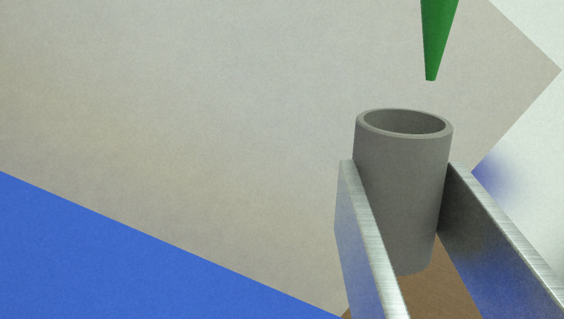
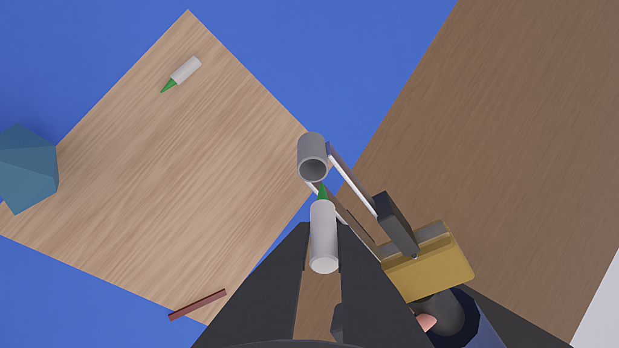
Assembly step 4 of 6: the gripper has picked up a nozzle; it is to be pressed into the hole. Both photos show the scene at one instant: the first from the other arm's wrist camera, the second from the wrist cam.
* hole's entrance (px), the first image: [404, 120]
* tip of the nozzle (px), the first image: [430, 79]
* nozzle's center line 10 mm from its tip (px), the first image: [436, 25]
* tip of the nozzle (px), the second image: [321, 183]
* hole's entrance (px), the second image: [312, 170]
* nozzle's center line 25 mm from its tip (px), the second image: [322, 213]
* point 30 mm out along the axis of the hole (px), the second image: [314, 202]
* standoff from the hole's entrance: 9.9 mm
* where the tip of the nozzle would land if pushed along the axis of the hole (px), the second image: [321, 174]
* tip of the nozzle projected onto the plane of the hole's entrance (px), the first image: [423, 129]

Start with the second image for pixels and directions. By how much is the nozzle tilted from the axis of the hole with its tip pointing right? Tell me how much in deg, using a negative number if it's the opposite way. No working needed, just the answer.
1.9

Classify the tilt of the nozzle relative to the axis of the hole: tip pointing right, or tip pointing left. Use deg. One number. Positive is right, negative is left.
1.9

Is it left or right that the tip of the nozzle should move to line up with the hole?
left

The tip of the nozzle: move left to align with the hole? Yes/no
yes

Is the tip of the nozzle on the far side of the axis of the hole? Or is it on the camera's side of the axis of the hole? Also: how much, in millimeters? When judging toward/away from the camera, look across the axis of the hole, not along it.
3.4 mm to the far side

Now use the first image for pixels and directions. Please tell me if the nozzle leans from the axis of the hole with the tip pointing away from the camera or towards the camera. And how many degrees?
0.5° towards
